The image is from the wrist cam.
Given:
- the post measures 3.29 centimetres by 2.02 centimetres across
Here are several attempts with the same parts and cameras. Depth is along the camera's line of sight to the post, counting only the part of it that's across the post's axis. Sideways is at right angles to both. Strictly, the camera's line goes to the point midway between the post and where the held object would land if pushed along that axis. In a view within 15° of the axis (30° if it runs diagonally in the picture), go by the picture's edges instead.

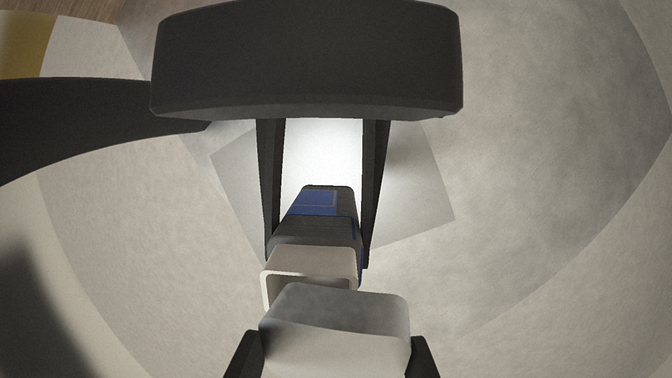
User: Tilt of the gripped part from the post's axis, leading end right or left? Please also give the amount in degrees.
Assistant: 10 deg right
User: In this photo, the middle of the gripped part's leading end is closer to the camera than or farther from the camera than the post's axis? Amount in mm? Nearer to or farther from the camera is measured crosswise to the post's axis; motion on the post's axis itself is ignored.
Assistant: 0.5 mm farther
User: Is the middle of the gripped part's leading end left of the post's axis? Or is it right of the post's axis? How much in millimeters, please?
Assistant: 11.7 mm right
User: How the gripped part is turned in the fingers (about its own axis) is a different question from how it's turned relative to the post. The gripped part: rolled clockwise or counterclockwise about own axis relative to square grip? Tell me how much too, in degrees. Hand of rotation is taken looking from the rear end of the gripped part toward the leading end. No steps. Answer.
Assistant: 0 deg
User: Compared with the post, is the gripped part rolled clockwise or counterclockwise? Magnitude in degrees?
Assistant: 0 deg
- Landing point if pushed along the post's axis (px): (342, 302)
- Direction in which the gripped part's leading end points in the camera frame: [0.19, -0.21, 0.96]

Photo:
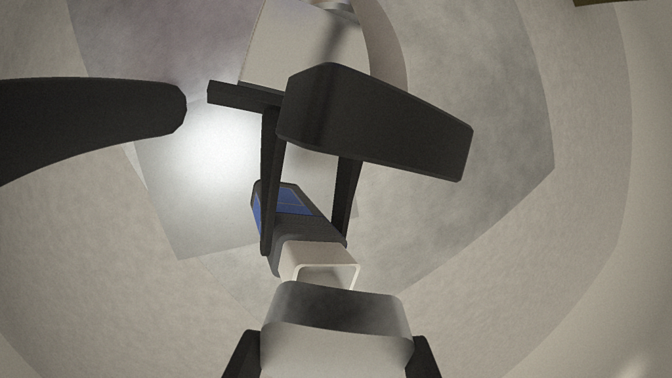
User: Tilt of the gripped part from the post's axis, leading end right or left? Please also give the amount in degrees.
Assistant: 21 deg right
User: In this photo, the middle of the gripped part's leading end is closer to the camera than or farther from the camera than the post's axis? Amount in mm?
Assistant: 18.2 mm closer
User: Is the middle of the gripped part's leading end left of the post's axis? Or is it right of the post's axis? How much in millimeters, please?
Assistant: 4.2 mm left
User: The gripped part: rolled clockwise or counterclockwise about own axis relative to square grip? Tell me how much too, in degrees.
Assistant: 9 deg clockwise
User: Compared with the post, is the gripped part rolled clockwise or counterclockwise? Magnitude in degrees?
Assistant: 5 deg counterclockwise
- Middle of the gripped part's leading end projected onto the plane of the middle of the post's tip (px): (301, 260)
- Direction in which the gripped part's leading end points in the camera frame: [0.02, -0.24, 0.97]

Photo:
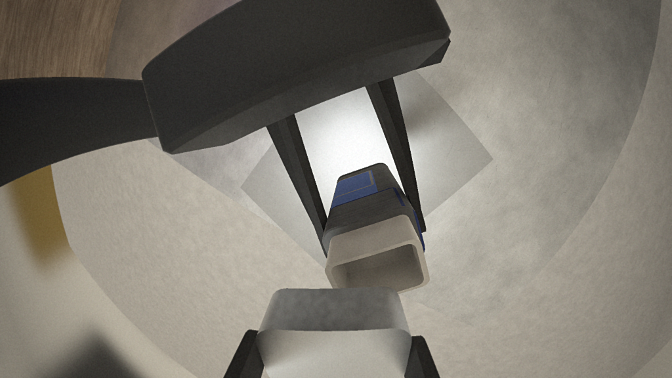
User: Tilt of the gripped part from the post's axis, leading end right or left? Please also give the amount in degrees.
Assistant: 3 deg left
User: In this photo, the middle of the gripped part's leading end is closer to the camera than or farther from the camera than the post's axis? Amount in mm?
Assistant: 7.7 mm farther
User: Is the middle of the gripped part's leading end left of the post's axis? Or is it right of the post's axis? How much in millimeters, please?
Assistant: 13.8 mm left
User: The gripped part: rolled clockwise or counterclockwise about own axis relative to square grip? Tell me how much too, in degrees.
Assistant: 4 deg counterclockwise
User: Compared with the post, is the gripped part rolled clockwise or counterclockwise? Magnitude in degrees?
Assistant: 18 deg clockwise
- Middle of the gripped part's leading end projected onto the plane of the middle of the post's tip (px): (338, 294)
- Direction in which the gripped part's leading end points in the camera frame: [0.02, -0.24, 0.97]

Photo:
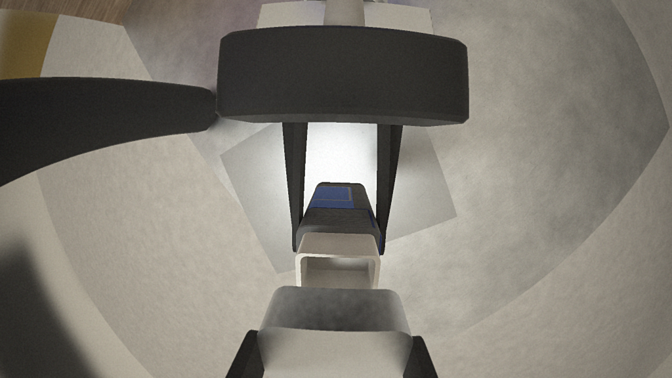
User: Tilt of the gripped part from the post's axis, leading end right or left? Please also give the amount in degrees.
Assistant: 0 deg
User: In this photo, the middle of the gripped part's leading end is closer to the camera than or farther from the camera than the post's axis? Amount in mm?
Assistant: 0.0 mm
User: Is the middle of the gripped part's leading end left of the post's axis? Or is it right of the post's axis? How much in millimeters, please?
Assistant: 0.0 mm
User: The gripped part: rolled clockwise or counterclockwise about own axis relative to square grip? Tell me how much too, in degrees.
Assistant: 0 deg
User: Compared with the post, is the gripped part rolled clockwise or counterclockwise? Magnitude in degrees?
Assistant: 0 deg
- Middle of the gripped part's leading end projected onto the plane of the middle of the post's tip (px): (337, 277)
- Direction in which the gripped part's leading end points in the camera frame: [0.02, -0.24, 0.97]

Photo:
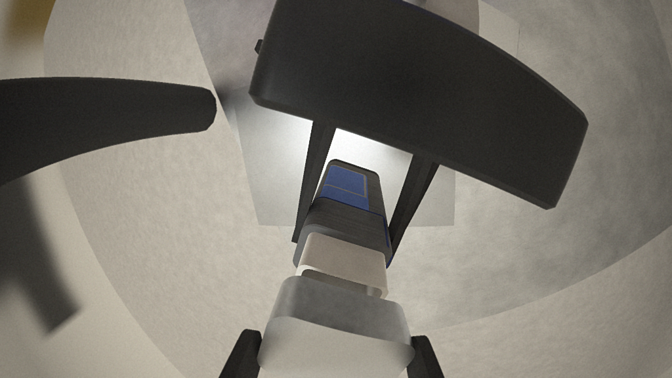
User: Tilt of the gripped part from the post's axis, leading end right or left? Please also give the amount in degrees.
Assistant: 3 deg left
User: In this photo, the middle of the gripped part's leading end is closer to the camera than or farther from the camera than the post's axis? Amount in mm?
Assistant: 3.1 mm closer
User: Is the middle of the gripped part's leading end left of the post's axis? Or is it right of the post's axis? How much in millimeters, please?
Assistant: 0.5 mm right
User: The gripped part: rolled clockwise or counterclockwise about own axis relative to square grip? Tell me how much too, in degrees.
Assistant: 18 deg clockwise
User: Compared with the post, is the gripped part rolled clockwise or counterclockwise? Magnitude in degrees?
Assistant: 1 deg clockwise
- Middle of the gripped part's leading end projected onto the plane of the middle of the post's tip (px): (339, 290)
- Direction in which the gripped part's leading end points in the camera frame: [0.02, -0.24, 0.97]

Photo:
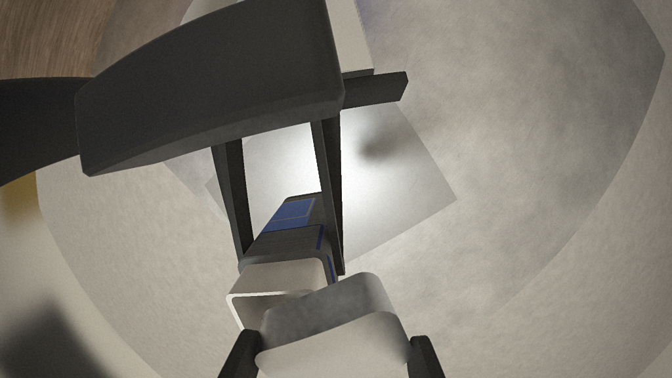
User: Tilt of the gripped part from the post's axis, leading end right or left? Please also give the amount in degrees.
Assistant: 8 deg left
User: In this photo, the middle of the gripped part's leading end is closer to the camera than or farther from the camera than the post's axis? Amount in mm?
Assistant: 7.6 mm closer
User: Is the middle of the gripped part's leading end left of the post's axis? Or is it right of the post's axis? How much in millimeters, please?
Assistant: 17.8 mm right
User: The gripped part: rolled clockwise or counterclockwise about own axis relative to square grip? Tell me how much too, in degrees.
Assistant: 26 deg counterclockwise
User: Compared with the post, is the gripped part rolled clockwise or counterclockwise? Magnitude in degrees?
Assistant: 14 deg counterclockwise
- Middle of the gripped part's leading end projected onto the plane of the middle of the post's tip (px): (331, 310)
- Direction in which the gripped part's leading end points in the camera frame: [-0.11, -0.23, 0.97]

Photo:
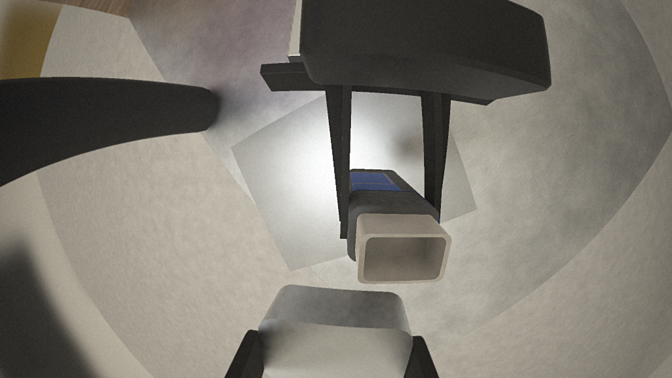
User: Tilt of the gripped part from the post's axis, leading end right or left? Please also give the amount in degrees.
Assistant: 2 deg right
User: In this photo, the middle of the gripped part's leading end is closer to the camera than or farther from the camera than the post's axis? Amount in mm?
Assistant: 8.0 mm farther
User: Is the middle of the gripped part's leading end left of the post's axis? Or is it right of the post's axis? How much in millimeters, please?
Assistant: 25.3 mm left
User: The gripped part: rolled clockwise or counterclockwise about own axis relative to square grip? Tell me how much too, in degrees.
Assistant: 1 deg clockwise
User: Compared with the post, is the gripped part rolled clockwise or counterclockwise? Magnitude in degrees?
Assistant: 1 deg clockwise
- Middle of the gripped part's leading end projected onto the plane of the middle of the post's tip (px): (339, 291)
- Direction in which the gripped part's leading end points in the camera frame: [0.08, -0.14, 0.99]

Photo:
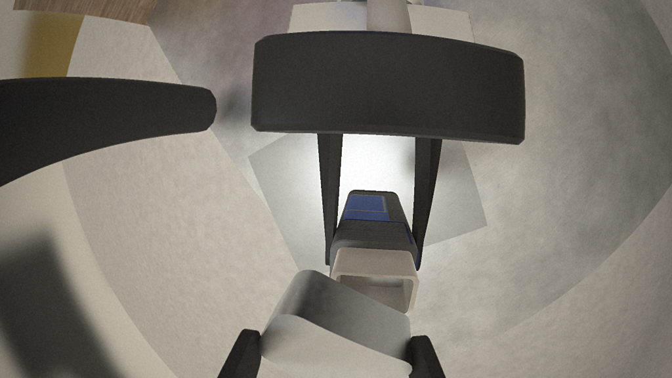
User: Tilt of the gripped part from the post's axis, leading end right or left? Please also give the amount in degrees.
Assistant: 2 deg right
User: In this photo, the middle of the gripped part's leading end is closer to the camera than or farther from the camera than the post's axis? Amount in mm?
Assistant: 5.0 mm closer
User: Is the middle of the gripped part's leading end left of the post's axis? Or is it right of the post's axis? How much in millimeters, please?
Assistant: 10.0 mm left
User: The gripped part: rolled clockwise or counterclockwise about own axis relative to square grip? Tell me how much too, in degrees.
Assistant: 27 deg clockwise
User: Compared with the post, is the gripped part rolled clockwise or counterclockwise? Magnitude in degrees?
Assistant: 28 deg clockwise
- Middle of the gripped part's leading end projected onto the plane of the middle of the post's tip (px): (347, 284)
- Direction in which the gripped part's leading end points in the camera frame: [0.17, -0.32, 0.93]
